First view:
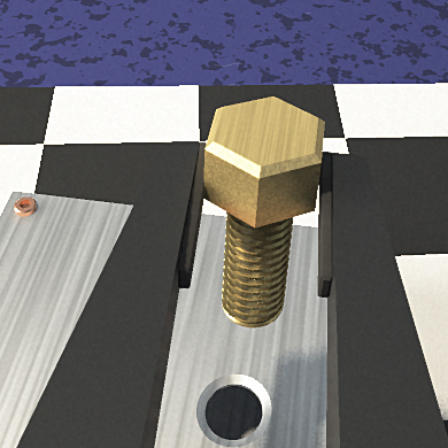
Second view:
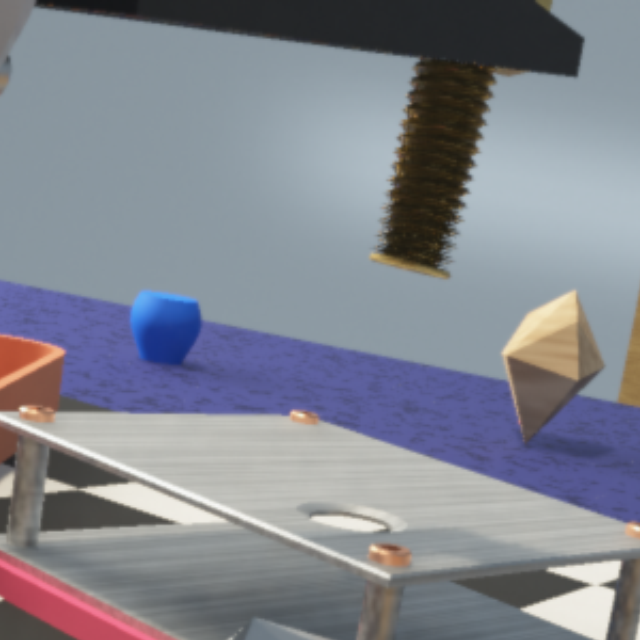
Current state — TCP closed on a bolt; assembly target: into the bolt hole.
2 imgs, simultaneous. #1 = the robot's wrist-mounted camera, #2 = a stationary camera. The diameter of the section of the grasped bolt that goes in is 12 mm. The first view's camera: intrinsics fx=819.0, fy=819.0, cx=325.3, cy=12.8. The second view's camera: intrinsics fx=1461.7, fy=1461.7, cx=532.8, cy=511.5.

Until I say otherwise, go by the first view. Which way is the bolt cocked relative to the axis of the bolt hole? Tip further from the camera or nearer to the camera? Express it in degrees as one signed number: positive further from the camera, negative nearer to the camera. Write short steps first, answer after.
Tip at [252, 303]
30 mm back along its center line: [263, 182]
If it were straight, that would be at [262, 195]
The difference has a component of 13.6 px further from the camera
At about 4.46 px/mm, that's 13.6 / 4.46 = 3.0 mm
Its top leans asin(3.0 / 30) = 6° that way, so its tip points nearer to the camera
Answer: -6
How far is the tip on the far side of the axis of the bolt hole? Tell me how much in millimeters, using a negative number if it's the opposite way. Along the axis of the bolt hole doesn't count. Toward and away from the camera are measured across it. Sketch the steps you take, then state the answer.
The first view: tip at [252, 303], bolt hole at [234, 409]
The second view: tip at [409, 269], bolt hole at [352, 516]
Let g be the gap along the axis, d the offset away from the first view's camera, and s the offset to the right in the first view
s ≈ 2.0 mm
In the first view it looks 18.1 mm out along the axis: 0.48 g + 0.88 d - 0.01 s = 18.1
In the second view it looks 35.0 mm out along the axis: 0.98 g + 0.17 d - 0.14 s = 35.0
Solving: g = 35.8 mm, d = 1.1 mm
Answer: +1.1
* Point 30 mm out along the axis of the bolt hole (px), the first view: [240, 326]
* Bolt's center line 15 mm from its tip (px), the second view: [434, 162]
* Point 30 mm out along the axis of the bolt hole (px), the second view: [386, 309]
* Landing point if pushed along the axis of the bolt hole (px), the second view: [367, 519]
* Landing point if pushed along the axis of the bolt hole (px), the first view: [244, 405]
